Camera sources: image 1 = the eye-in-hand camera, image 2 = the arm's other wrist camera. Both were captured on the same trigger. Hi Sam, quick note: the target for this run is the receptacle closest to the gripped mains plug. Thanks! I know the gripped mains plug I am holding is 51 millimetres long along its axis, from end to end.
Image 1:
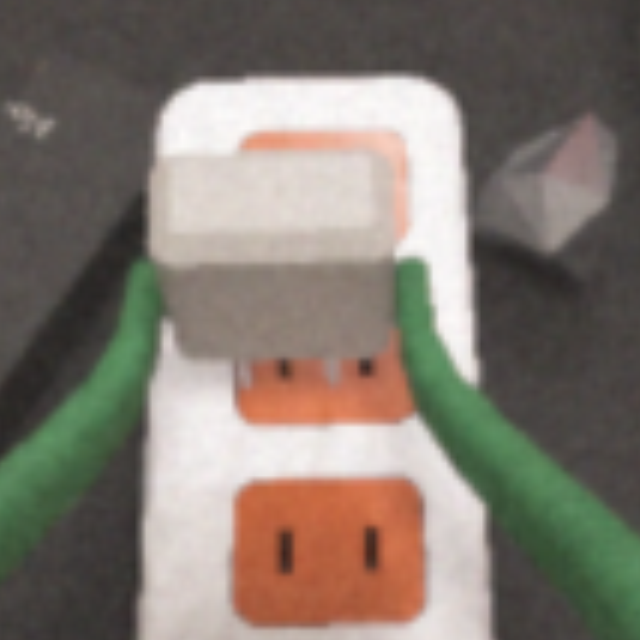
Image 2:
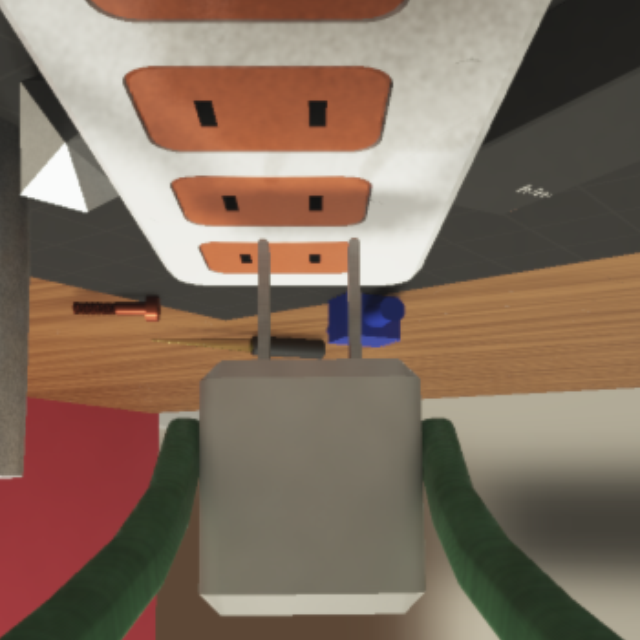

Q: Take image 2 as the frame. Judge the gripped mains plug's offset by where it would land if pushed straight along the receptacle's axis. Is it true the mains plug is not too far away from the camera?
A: Yes
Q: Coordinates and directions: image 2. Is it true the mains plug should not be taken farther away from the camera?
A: No
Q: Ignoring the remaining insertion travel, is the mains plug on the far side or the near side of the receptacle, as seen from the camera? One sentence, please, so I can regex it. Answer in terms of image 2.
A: It is on the near side.
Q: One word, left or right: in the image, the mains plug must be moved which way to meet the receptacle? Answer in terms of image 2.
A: left
